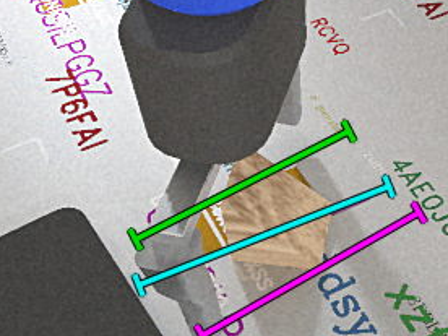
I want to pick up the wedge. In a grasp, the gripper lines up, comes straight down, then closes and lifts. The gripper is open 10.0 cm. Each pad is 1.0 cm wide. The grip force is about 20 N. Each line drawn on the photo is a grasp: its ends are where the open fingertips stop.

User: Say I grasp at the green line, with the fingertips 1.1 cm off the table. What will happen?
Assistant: It slips out as the fingers close.
